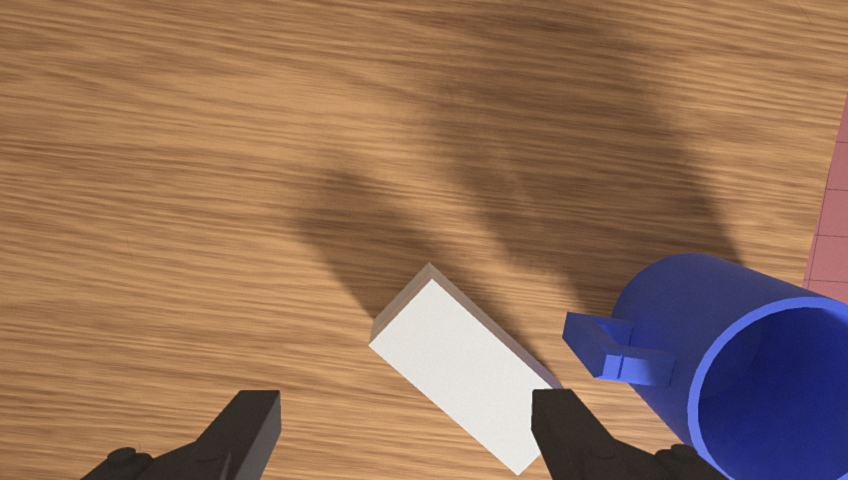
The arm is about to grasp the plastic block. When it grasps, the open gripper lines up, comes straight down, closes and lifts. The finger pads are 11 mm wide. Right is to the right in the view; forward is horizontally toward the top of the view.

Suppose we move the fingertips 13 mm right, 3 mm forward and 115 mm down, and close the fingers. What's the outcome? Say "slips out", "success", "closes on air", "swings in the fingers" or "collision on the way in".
slips out

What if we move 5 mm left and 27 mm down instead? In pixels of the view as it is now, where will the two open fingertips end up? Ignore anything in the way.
(282, 368) and (493, 368)

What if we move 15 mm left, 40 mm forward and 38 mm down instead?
(252, 224) and (457, 224)

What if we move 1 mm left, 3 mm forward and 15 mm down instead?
(290, 375) and (517, 375)

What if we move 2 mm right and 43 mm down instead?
(317, 348) and (508, 347)
